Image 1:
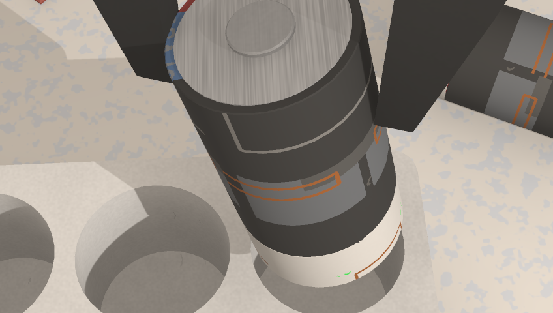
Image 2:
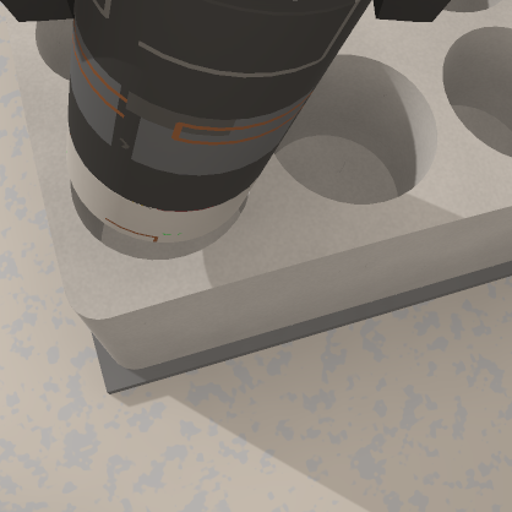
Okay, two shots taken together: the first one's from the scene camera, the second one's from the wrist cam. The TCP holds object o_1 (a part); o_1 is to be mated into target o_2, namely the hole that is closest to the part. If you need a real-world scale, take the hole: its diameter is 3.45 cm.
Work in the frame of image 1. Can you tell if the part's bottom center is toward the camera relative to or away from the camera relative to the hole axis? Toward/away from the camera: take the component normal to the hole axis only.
away

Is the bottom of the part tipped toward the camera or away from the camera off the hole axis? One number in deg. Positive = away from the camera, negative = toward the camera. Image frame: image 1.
-1

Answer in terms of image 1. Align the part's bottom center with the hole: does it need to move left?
no

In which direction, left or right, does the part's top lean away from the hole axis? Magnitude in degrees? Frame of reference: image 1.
13° left

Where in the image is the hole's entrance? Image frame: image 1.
(327, 244)

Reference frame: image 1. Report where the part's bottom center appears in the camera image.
(326, 218)

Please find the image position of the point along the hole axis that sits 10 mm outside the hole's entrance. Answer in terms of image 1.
(329, 224)

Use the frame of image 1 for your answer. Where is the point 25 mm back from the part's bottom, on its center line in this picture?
(304, 154)

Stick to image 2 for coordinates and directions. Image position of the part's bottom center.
(160, 155)

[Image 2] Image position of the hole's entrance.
(160, 174)

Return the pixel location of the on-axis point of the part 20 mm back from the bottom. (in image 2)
(179, 95)

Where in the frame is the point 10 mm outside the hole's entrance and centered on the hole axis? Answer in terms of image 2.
(155, 149)

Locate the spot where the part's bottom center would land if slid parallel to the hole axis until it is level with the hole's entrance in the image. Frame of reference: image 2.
(165, 180)

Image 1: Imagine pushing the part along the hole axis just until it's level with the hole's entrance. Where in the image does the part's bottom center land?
(324, 238)
